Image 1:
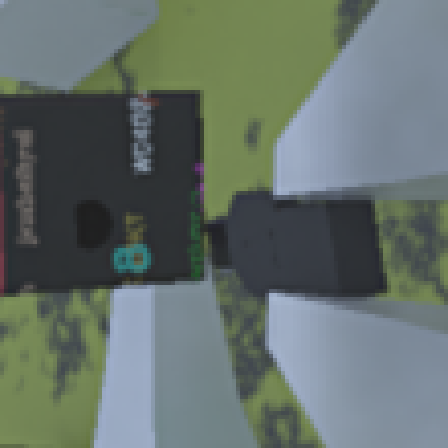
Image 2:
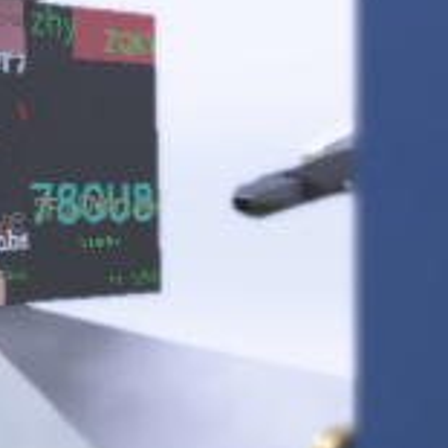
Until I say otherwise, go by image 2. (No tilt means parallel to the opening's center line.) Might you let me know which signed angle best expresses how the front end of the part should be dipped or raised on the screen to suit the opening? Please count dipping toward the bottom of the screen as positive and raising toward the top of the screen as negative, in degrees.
-9.5°

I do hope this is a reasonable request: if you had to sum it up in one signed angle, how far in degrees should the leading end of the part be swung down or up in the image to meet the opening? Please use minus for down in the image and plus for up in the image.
+9.5°

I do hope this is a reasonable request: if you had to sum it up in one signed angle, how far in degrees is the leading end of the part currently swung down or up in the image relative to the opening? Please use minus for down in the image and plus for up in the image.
-9.5°

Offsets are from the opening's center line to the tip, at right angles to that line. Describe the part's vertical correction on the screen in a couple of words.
Move it up

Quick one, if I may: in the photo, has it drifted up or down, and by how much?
Down, 6.6 mm

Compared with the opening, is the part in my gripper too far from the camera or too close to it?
It's too close to the camera.

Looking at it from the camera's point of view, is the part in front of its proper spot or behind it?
front

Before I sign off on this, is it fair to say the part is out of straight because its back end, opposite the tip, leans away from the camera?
Yes

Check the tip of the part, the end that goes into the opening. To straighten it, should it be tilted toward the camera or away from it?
Away from it

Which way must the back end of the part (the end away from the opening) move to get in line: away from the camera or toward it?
Toward it
